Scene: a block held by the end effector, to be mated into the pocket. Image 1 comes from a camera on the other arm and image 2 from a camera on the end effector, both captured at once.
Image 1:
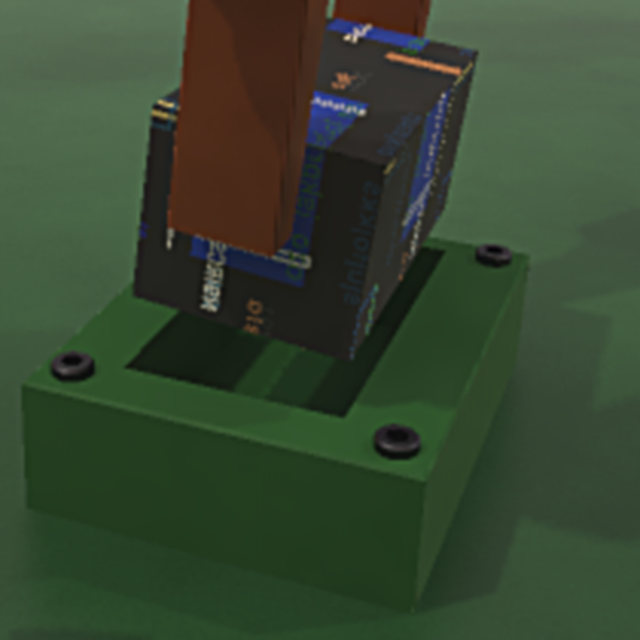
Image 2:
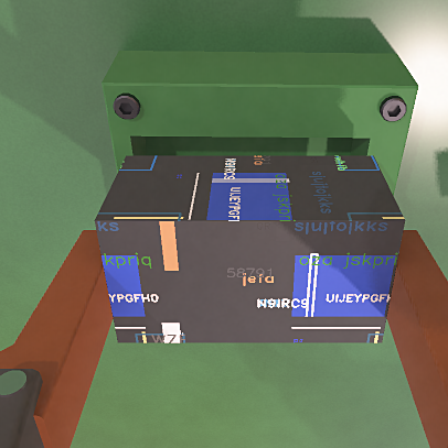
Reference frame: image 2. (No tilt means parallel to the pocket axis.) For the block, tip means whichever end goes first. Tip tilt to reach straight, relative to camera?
6° toward the camera.
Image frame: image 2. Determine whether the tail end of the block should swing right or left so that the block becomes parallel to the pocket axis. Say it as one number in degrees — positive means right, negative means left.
1
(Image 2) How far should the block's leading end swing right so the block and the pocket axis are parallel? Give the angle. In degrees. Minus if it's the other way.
-1
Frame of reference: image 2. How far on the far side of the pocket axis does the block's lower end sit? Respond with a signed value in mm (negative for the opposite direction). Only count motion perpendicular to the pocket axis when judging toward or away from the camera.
0
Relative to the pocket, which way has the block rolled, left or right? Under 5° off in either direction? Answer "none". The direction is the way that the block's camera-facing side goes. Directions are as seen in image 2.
none
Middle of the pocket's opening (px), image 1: [300, 303]
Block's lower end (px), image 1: [303, 249]
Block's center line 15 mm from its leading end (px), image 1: [318, 163]
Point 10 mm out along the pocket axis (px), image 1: [303, 247]
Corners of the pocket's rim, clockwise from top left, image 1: [267, 218], [446, 250], [344, 418], [123, 367]
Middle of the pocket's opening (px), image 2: [249, 191]
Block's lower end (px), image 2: [249, 213]
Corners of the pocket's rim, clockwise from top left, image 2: [130, 136], [370, 138], [351, 239], [145, 238]
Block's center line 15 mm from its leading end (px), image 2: [249, 246]
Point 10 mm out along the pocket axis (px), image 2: [250, 213]
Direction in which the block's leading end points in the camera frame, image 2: [0.00, -0.52, 0.85]
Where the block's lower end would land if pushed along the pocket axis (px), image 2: [249, 191]
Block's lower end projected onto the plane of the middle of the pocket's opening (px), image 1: [301, 303]
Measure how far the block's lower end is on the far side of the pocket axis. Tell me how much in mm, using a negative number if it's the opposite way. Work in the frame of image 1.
0
